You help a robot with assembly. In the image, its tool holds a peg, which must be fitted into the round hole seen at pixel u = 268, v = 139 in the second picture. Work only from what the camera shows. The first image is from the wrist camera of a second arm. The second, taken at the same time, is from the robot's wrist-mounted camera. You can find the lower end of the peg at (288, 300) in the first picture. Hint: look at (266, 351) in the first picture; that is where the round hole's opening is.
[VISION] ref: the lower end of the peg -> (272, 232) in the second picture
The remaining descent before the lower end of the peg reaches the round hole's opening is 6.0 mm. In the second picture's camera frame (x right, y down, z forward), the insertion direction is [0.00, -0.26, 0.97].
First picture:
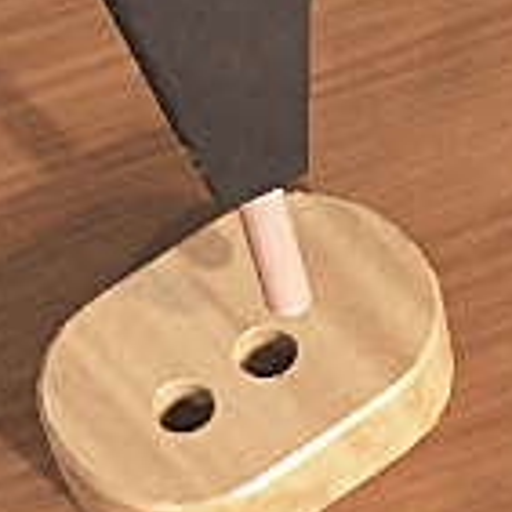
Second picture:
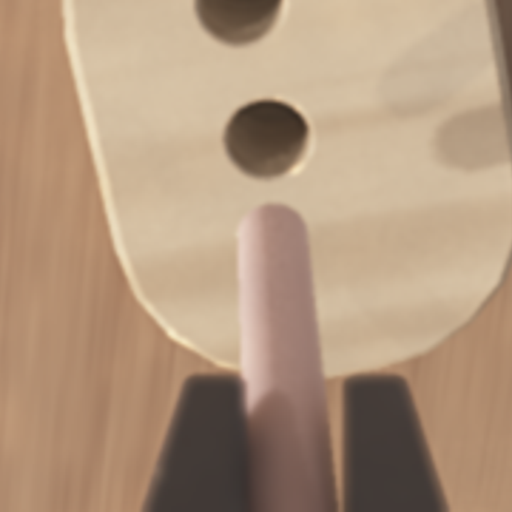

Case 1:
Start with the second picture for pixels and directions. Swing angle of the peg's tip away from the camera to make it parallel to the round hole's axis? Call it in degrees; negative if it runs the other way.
0
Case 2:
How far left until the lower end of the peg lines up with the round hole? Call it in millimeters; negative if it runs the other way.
0.4
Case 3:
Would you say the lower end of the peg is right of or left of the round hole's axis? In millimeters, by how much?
right, 0.4 mm
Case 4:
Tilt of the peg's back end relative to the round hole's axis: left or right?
right
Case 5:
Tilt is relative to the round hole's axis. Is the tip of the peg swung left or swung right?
It's swung left.
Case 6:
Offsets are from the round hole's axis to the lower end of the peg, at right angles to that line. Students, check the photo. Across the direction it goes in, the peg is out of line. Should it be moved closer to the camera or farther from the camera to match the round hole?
Closer
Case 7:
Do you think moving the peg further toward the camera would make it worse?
No
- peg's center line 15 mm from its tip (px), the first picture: (261, 204)
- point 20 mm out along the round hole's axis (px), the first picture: (233, 233)
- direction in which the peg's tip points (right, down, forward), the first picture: [-0.02, 0.49, 0.87]
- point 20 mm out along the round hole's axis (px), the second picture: (263, 300)
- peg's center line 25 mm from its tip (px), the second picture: (290, 480)
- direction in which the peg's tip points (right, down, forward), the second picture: [-0.05, -0.26, 0.97]
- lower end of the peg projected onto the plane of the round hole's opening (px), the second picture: (274, 187)
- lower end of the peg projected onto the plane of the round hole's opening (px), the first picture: (297, 334)
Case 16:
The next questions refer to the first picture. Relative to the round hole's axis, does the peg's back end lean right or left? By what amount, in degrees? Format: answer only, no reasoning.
left, 1°
